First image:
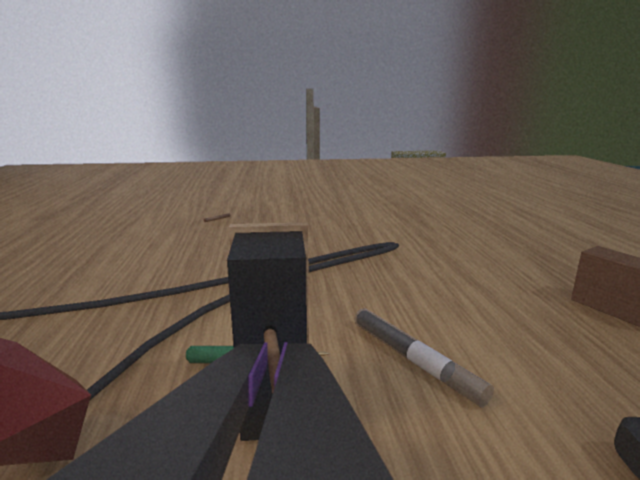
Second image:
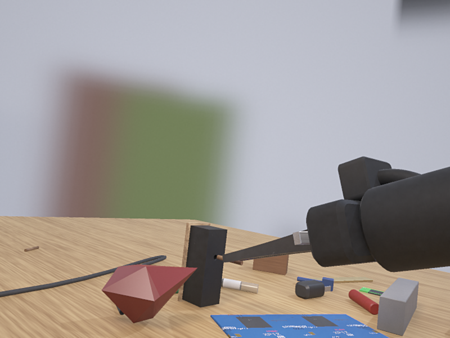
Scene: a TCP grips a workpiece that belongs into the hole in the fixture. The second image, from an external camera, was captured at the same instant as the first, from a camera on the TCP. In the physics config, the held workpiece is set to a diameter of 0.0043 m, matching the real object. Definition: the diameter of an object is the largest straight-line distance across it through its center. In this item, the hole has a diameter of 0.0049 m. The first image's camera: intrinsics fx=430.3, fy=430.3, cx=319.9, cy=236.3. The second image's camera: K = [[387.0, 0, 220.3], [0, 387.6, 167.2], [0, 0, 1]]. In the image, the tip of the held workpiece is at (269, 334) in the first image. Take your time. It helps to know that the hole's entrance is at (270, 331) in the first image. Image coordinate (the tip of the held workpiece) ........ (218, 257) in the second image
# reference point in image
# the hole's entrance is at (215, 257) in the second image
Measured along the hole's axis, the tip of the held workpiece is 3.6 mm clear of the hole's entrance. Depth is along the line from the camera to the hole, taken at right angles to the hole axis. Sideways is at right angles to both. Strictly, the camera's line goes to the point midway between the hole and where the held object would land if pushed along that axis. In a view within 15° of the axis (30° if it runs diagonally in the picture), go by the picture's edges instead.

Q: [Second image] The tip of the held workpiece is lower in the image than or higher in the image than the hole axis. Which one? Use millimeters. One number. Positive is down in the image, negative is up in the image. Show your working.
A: Tip at (218, 257), hole at (215, 257)
Gap along the axis ≈ 3.6 mm
Pushed straight in, it lands at (215, 256)
Its miss has a component of 0.9 px up in the image
Scale that way ≈ 0.99 px/mm
Offset = 0.9 / 0.99 = 0.9 mm
Final answer: -0.9
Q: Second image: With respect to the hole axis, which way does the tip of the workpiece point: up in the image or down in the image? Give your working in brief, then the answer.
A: Tip at (218, 257)
20 mm back along its center line: (233, 261)
If it were straight, that would be at (232, 261)
The difference has a component of 0.6 px up in the image
At about 1.03 px/mm, that's 0.6 / 1.03 = 0.6 mm
Its tail end leans asin(0.6 / 20) = 2° that way, so its tip points down in the image
Final answer: Down
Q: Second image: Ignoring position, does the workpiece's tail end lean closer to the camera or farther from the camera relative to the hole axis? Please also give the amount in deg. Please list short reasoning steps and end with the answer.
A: Tip at (218, 257)
20 mm back along its center line: (233, 261)
If it were straight, that would be at (232, 261)
The difference has a component of 1.4 px farther from the camera
At about 0.66 px/mm, that's 1.4 / 0.66 = 2.1 mm
Its tail end leans asin(2.1 / 20) = 6° that way, so its tip points closer to the camera
Final answer: Farther, 6 degrees
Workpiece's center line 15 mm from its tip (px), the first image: (274, 359)
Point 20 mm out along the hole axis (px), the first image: (268, 365)
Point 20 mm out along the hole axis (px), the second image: (229, 261)
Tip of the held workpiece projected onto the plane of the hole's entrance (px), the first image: (270, 329)
